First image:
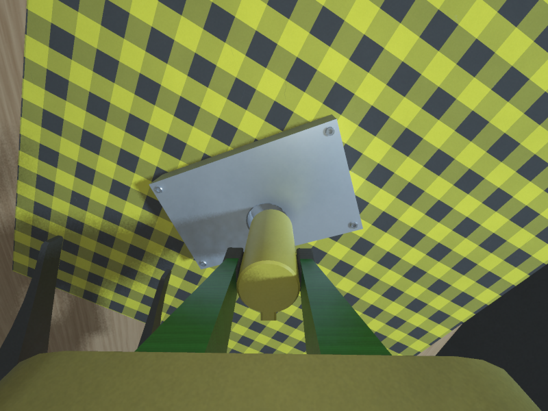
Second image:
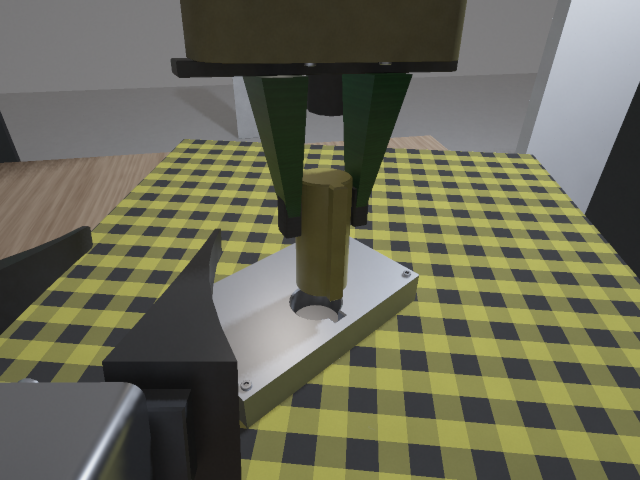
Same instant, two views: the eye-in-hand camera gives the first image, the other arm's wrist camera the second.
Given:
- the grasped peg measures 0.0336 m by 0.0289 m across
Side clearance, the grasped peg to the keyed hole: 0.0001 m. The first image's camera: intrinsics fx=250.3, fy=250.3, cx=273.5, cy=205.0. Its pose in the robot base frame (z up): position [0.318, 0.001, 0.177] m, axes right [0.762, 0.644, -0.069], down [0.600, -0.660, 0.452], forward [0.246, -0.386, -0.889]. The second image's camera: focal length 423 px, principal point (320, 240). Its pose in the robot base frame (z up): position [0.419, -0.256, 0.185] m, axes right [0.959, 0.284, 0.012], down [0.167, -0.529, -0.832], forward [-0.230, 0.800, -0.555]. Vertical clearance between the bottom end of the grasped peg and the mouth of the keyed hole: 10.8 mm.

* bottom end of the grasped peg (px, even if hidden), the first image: (271, 228)
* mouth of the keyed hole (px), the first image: (267, 221)
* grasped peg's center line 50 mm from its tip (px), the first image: (269, 271)
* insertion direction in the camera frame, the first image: [0.07, -0.45, 0.89]
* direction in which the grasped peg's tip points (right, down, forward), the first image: [0.01, -0.35, 0.94]
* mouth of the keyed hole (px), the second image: (316, 301)
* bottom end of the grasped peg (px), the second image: (321, 283)
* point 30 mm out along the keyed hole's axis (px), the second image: (316, 259)
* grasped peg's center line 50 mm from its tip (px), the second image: (323, 200)
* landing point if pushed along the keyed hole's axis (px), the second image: (321, 297)
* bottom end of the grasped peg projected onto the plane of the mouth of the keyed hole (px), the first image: (272, 220)
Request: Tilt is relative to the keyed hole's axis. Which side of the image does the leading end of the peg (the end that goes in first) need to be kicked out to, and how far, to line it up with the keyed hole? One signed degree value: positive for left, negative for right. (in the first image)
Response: -2°
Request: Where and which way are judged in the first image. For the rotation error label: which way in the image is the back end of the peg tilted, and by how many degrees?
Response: Right, 2°
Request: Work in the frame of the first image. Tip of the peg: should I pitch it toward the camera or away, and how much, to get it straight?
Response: Toward, 7°
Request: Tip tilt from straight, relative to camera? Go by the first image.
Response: 7° away from the camera.
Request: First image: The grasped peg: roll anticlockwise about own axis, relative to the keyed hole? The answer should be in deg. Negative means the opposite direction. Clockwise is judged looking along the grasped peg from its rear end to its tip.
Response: -20
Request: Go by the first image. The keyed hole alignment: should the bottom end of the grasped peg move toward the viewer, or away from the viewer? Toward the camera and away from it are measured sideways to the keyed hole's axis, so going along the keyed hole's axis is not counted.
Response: away
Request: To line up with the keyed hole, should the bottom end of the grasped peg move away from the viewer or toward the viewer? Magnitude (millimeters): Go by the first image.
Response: away, 2.0 mm
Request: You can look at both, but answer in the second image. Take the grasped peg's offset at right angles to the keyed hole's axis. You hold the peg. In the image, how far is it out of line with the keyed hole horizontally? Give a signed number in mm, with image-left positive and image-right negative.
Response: -3.0 mm
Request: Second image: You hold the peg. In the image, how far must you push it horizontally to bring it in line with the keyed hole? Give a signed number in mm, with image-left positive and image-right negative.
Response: +3.0 mm
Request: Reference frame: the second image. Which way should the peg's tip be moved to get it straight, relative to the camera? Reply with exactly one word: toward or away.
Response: away
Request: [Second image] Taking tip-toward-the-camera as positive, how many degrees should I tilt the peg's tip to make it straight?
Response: -7 degrees
